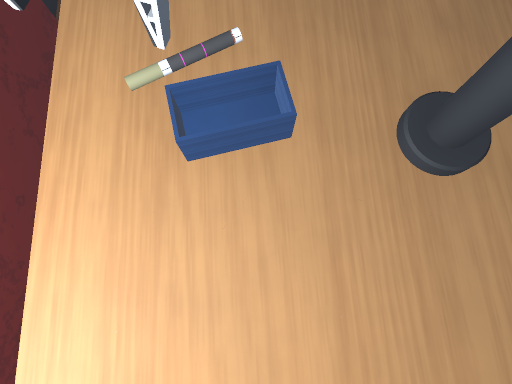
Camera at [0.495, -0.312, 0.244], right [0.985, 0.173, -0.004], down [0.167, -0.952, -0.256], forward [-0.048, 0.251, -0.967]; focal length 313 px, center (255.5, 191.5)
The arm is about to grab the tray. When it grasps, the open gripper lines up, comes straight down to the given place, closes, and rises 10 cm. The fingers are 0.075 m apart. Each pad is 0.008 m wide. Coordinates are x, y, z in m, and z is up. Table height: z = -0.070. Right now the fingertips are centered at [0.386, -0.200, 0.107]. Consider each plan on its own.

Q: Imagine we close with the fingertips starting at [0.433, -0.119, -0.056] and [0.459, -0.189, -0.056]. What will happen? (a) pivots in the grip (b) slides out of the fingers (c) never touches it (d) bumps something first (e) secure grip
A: e

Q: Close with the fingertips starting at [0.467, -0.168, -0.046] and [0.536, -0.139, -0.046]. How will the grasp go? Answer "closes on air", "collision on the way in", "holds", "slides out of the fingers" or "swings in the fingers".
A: holds

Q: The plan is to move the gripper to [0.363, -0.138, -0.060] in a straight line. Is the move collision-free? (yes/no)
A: no
